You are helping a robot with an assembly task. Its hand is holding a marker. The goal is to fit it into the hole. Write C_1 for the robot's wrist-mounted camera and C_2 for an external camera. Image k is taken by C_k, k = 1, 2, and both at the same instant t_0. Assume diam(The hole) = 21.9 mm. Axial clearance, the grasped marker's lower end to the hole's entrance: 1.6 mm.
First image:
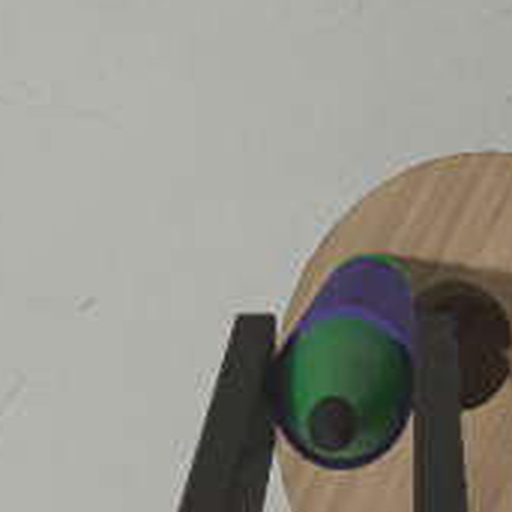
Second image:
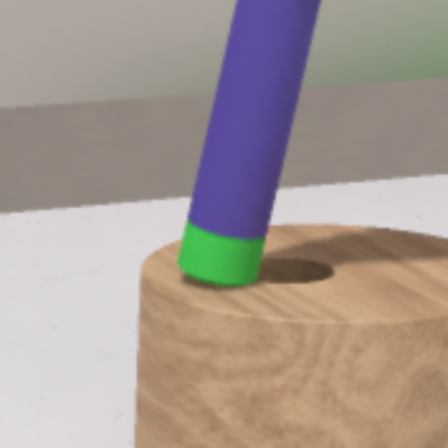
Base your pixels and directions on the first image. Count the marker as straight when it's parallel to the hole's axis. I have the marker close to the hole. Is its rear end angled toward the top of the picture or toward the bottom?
Bottom
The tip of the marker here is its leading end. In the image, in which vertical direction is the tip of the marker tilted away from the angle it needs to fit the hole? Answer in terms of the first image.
Up
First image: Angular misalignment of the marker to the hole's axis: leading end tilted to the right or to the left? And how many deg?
left, 4 degrees
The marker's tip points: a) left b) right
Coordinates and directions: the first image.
a
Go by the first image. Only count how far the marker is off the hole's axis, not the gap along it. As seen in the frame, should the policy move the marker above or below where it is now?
Below
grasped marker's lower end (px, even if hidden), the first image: (367, 302)
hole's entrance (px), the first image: (455, 344)
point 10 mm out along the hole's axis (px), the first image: (453, 342)
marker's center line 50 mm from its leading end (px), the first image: (355, 342)
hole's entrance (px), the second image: (285, 270)
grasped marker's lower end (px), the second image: (216, 273)
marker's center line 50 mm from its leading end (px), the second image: (266, 53)
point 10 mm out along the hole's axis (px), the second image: (287, 226)
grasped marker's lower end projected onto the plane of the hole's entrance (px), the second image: (215, 281)
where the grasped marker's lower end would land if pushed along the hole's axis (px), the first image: (368, 303)
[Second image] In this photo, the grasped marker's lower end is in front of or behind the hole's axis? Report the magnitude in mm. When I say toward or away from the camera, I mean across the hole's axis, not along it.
in front, 9.6 mm
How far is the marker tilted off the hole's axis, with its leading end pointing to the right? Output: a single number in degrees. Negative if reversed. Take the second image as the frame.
-10
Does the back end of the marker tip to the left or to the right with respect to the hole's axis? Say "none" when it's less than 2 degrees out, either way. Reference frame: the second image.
right
